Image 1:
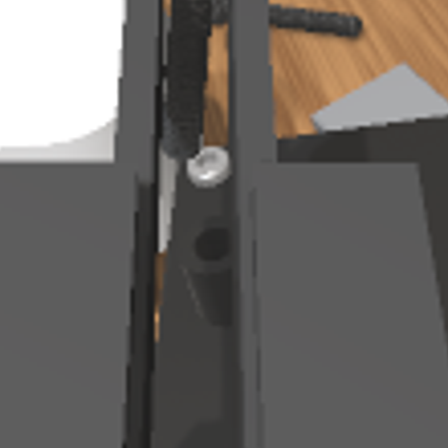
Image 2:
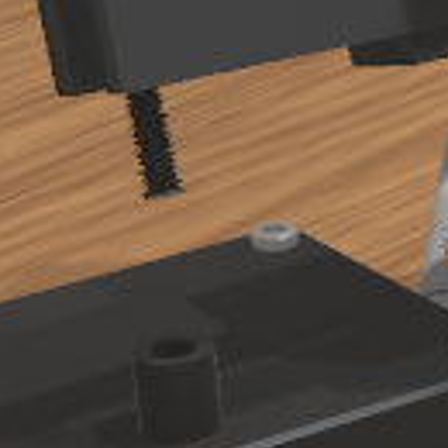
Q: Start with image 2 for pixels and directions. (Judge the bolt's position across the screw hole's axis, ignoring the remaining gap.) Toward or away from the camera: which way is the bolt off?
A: Away from the camera
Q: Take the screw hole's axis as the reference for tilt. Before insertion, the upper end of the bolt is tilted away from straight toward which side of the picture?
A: Left
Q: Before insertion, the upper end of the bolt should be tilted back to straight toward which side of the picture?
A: Right
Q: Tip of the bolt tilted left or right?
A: Right
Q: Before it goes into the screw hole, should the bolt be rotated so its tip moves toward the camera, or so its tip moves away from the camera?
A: It should be rotated so its tip moves away from the camera.
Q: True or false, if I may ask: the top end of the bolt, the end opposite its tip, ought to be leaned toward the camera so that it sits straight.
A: True
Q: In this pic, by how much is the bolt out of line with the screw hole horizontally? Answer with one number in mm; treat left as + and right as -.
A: -0.9 mm
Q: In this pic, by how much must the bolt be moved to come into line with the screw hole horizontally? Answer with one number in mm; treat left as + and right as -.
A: +0.9 mm
